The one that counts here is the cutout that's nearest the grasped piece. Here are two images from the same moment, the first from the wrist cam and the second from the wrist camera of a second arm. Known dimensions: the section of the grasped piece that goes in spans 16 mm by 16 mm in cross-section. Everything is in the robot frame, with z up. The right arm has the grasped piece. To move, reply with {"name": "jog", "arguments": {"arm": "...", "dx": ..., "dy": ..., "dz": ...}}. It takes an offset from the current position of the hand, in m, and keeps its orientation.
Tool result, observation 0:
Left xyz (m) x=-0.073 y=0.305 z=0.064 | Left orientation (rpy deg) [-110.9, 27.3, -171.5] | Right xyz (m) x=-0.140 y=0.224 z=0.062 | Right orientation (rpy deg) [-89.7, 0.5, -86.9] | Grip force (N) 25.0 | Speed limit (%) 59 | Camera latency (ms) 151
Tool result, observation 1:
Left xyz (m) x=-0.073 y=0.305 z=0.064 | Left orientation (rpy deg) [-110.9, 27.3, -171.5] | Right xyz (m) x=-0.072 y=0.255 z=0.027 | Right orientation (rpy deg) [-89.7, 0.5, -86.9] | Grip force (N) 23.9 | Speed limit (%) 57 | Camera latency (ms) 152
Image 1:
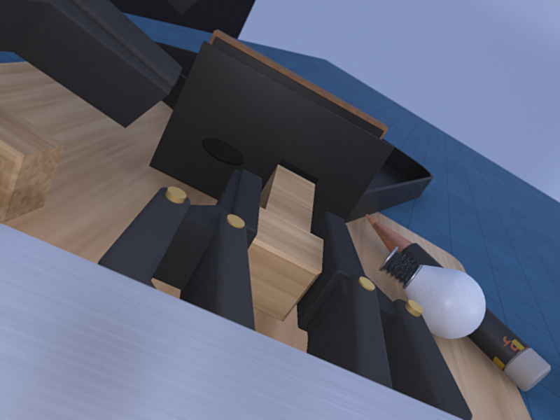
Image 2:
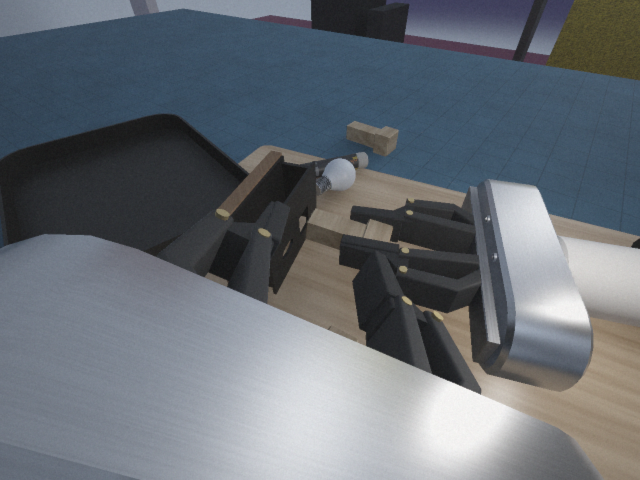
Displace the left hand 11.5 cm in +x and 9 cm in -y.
{"name": "jog", "arguments": {"arm": "left", "dx": 0.115, "dy": -0.090, "dz": 0.000}}
